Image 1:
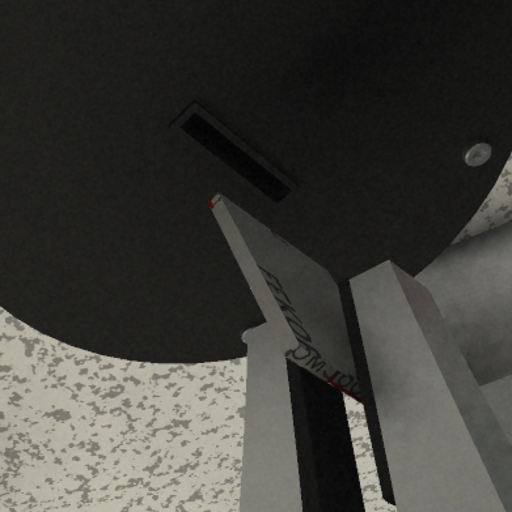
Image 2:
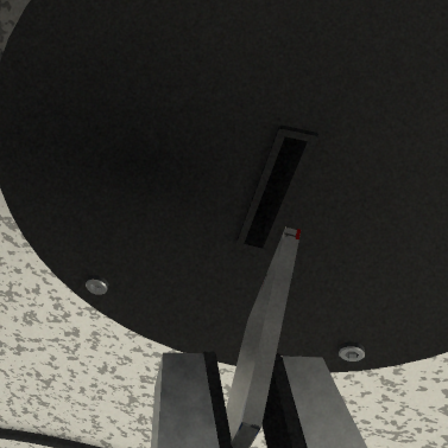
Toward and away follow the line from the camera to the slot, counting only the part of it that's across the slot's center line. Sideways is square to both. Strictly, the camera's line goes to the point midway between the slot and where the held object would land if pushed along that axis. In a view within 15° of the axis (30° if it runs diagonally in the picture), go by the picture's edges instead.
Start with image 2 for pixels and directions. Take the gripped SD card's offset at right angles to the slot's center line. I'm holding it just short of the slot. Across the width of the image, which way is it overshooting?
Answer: To the right.
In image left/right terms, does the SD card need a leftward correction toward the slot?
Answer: Yes
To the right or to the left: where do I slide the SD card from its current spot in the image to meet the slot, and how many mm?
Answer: To the left, 1.0 mm
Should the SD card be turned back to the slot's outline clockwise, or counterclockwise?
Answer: clockwise
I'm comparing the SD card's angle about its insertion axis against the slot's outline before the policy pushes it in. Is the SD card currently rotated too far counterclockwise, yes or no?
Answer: Yes.
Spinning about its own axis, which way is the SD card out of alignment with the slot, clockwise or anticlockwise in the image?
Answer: It's out anticlockwise.
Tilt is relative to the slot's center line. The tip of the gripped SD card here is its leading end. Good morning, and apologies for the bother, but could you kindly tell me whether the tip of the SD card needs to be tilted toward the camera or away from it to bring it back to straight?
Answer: Away
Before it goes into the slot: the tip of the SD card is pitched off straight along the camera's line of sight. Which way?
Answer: Toward the lens
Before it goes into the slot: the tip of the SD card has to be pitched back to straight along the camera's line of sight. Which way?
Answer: Away from the lens
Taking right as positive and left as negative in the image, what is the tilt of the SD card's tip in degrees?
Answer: 6°
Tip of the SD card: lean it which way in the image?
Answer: Left
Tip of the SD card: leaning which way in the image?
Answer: Right
